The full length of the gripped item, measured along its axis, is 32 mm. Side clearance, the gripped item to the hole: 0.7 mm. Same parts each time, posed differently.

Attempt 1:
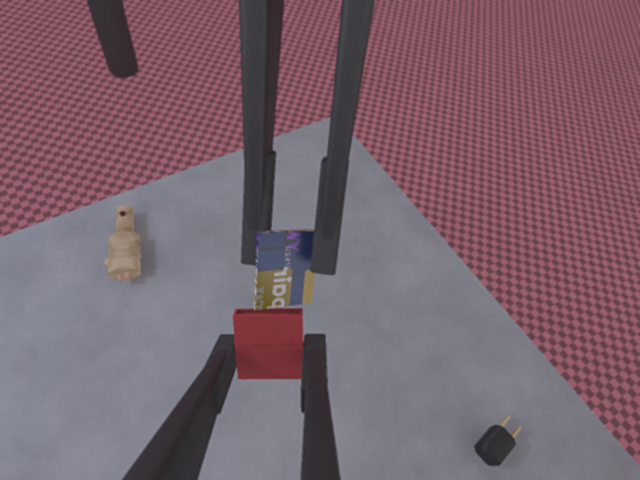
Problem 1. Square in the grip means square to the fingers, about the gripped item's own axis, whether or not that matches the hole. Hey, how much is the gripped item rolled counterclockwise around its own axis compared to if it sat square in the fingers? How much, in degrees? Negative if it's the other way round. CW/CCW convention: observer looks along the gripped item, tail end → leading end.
27.8
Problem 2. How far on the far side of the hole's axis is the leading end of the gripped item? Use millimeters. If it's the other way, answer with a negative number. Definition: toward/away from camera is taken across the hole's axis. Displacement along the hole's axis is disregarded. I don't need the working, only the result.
-1.3
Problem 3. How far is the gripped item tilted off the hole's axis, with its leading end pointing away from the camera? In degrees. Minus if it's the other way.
0.7
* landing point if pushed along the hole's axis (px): x=283, y=312
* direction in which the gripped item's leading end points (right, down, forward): [-0.10, 0.93, 0.35]

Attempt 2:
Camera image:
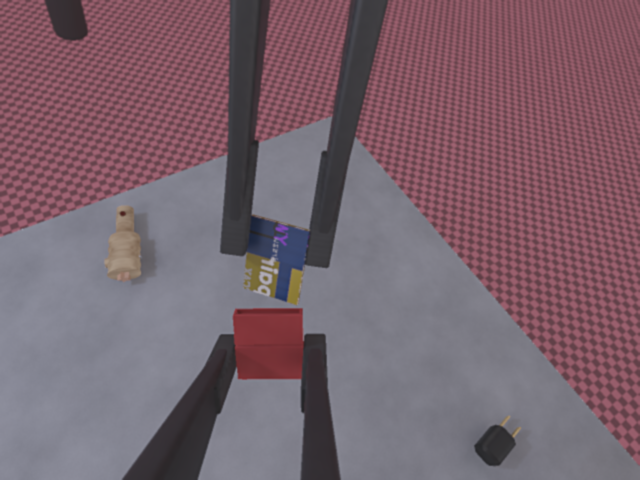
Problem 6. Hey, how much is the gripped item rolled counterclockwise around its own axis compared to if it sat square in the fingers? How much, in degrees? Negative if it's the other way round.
-19.0
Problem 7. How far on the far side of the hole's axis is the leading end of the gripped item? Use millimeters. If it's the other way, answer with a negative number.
1.6
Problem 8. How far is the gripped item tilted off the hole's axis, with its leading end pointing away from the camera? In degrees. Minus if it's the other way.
3.6
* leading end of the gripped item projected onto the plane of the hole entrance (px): x=271, y=309
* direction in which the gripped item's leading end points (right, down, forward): [-0.16, 0.91, 0.38]

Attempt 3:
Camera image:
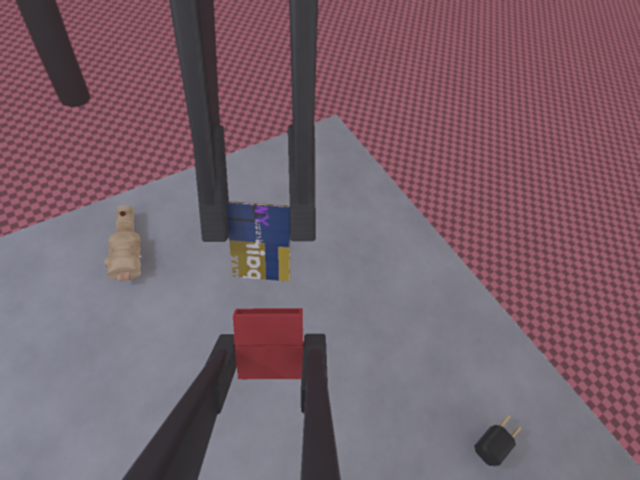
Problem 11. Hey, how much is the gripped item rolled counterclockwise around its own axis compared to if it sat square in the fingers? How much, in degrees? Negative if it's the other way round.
-8.2
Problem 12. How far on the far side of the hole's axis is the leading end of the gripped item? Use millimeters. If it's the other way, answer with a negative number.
5.3
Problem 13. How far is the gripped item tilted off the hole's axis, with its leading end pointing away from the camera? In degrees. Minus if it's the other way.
4.7
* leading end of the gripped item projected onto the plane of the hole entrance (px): x=262, y=305
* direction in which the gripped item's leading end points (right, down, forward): [-0.02, 0.91, 0.42]

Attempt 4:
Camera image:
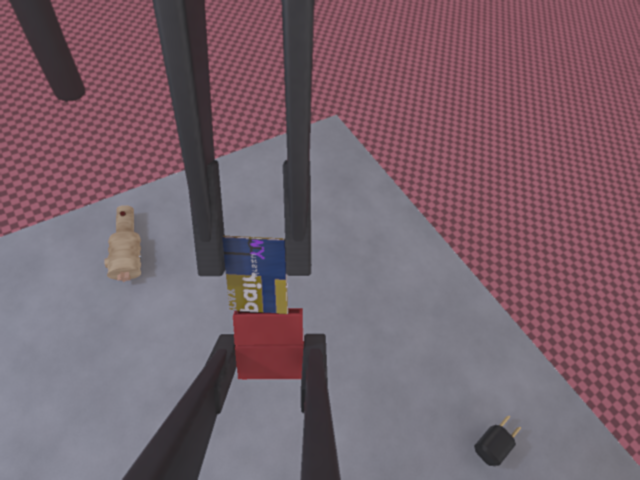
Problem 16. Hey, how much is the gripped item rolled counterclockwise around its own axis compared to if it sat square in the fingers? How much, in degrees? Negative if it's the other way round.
-7.9
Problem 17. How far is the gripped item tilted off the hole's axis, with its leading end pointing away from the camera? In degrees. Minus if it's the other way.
2.2
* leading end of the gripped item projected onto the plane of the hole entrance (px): x=258, y=311
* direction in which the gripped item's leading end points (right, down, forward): [0.00, 0.92, 0.38]

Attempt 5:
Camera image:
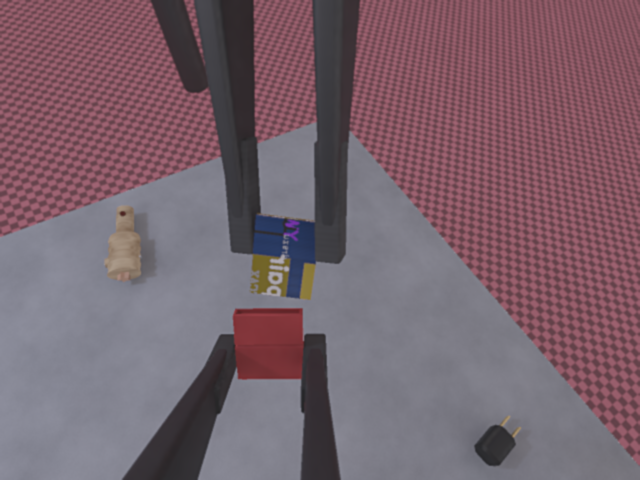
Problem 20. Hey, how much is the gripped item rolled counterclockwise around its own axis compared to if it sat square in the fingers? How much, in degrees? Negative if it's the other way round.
16.0
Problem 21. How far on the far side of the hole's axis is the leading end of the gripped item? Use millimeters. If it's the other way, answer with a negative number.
-3.8
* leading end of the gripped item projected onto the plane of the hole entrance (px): x=281, y=315
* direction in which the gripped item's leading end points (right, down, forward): [-0.13, 0.93, 0.34]

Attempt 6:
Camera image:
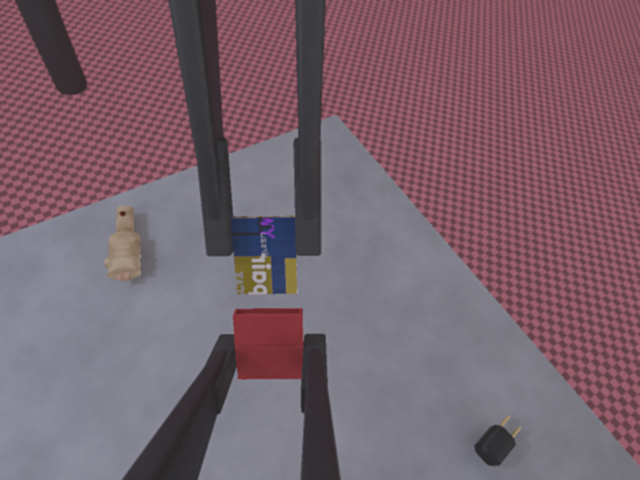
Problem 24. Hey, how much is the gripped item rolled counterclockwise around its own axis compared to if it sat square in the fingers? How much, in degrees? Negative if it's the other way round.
0.0
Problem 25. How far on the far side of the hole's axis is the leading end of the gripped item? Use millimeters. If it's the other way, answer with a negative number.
0.0
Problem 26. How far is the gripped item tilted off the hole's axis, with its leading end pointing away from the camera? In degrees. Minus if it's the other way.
0.0
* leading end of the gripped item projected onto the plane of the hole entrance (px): x=268, y=311
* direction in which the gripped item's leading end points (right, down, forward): [0.00, 0.94, 0.35]

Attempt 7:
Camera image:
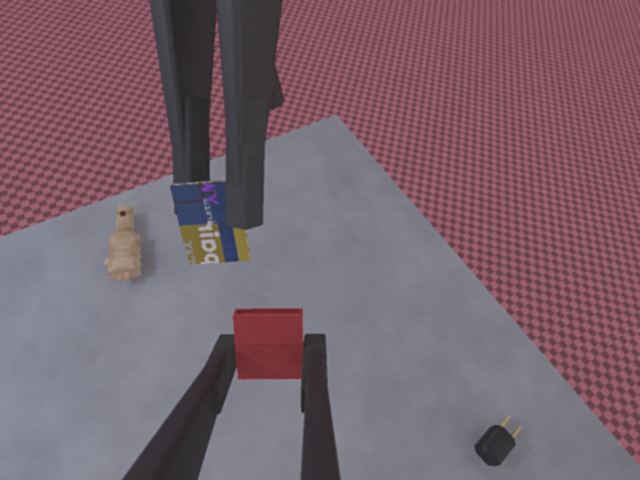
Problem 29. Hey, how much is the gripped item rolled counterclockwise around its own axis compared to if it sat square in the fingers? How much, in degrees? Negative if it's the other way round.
29.3
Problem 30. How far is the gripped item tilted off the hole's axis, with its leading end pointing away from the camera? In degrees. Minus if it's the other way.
4.3
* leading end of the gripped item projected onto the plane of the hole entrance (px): x=224, y=313
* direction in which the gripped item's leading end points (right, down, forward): [0.08, 0.90, 0.43]

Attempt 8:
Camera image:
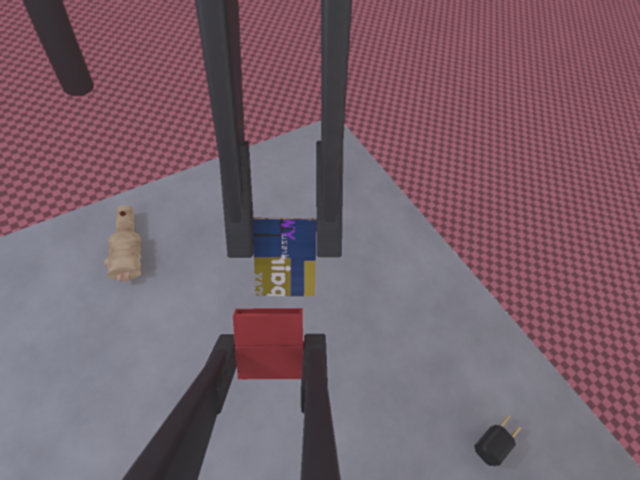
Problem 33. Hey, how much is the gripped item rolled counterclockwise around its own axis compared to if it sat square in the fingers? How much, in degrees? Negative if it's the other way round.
0.0
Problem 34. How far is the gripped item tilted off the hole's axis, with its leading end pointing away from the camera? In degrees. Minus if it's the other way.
-2.2
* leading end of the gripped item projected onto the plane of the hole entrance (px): x=285, y=310
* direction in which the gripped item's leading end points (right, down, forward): [-0.02, 0.95, 0.31]
